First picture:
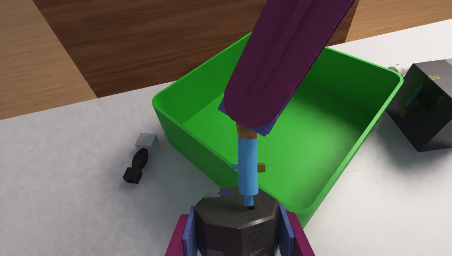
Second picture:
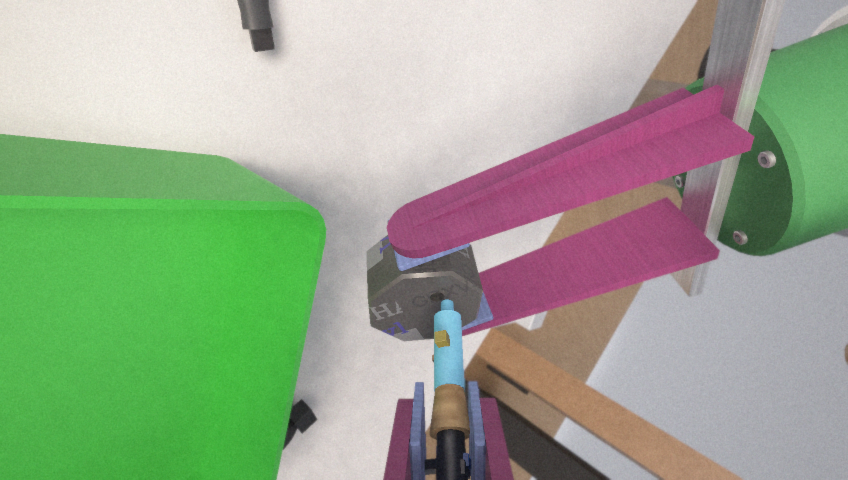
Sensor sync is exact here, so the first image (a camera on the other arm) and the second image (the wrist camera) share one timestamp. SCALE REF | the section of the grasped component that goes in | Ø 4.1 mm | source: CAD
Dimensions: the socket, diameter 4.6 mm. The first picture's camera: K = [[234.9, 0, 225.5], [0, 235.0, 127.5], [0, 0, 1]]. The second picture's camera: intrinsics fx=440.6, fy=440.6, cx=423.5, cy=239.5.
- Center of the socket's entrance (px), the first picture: (249, 207)
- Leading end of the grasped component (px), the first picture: (248, 204)
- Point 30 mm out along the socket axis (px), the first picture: (247, 141)
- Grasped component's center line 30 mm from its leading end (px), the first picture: (247, 135)
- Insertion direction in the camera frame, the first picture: [0.05, 0.99, 0.16]
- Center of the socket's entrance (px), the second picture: (437, 297)
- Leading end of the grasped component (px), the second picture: (447, 303)
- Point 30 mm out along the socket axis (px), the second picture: (451, 385)
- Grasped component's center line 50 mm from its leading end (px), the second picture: (451, 476)
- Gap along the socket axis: 3 mm
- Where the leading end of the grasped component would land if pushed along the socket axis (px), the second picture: (445, 295)
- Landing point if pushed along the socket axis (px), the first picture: (248, 210)
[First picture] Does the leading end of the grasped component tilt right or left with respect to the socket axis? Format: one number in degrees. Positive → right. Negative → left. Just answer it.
-1
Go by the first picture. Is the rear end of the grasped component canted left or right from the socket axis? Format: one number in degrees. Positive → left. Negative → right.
-1
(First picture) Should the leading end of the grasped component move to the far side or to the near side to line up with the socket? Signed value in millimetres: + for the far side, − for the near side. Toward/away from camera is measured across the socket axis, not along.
+3
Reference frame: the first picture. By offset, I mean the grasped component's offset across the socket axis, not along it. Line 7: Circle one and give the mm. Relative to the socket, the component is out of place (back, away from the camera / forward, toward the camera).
Forward, toward the camera, 3 mm
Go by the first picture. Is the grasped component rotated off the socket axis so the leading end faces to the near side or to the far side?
Near side
